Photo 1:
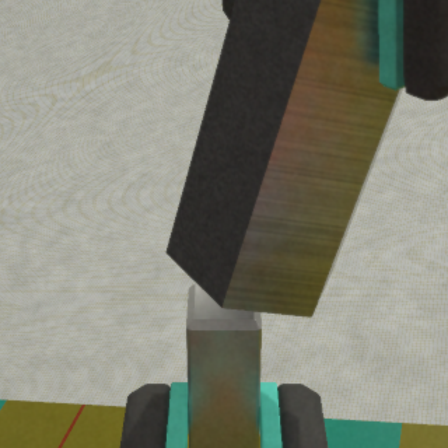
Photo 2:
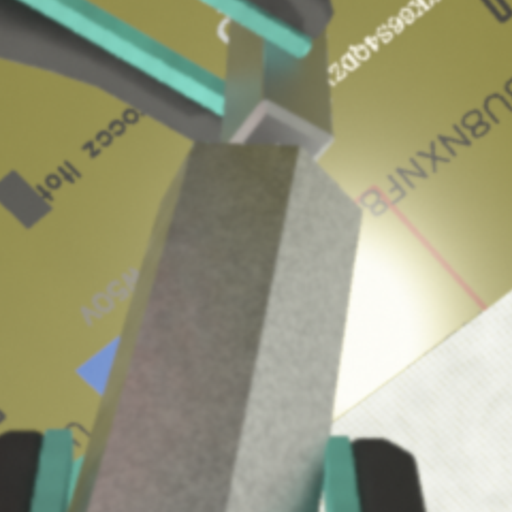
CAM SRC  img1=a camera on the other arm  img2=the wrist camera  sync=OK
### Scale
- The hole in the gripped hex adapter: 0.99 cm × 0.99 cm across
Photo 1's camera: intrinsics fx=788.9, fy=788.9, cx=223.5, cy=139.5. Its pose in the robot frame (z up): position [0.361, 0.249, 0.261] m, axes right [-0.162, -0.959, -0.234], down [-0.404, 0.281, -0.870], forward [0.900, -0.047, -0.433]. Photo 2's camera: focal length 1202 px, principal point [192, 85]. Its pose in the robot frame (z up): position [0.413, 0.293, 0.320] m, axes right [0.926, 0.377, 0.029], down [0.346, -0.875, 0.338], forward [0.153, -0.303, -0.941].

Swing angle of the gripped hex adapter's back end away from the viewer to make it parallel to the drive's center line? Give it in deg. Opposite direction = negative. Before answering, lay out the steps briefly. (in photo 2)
If it were straight, the gripped hex adapter would be seen about 38° from end-on
It's seen about 51° from end-on
Its back end leans 51 - 38 = 13° away from the viewer, so its leading end points toward the viewer
=> -13
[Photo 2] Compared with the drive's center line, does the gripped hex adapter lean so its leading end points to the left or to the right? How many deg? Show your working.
Leading end at [259, 203]
30 mm back along its center line: [203, 455]
If it were straight, that would be at [255, 418]
The difference has a component of 52.4 px to the left
At about 11.31 px/mm, that's 52.4 / 11.31 = 4.6 mm
Its back end leans asin(4.6 / 30) = 9° that way, so its leading end points to the right
=> Right, 9°
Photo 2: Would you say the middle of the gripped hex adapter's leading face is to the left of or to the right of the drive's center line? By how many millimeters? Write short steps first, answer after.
Leading end at [259, 203], drive at [276, 152]
Gap along the axis ≈ 5.4 mm
Pushed straight on, it lands at [260, 173]
Its miss has a component of 15.4 px to the left
Scale that way ≈ 9.05 px/mm
Offset = 15.4 / 9.05 = 1.7 mm
=> Left, 1.7 mm
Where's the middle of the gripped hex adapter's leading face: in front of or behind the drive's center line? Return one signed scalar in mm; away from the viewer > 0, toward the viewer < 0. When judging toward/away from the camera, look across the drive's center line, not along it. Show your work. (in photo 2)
Photo 2: leading end at [259, 203], drive at [276, 152]
Photo 1: leading end at [250, 264], drive at [224, 300]
Let g be the gap along the axis, d the offset away from photo 2's camera, and s the offset to the right in photo 2
s ≈ -1.7 mm
In photo 2 it looks 5.5 mm out along the axis: 0.58 g + 0.81 d + 0.01 s = 5.5
In photo 1 it looks 3.4 mm across the axis (right is positive): 0.84 d - 0.54 s = 3.4
Solving: g = 5.4 mm, d = 3.0 mm
=> 3.0
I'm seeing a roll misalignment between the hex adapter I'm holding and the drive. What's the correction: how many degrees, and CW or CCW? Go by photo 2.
10° CW
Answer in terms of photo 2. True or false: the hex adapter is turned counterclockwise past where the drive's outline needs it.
True
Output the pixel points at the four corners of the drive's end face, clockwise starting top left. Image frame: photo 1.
[194, 283], [253, 283], [255, 319], [192, 319]
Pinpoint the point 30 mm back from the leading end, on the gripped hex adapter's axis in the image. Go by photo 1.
[323, 46]
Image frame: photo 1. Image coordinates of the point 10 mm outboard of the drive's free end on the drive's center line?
[224, 234]
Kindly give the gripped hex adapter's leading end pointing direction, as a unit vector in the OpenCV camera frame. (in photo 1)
[-0.25, 0.87, 0.41]
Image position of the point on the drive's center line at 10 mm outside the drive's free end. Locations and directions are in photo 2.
[276, 209]
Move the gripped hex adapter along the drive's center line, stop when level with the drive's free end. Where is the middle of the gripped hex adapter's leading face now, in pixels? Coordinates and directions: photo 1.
[250, 300]
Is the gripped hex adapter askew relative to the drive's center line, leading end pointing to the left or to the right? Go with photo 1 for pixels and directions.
Left
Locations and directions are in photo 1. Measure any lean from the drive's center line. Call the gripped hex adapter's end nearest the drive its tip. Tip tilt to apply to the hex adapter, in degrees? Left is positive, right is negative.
-15°
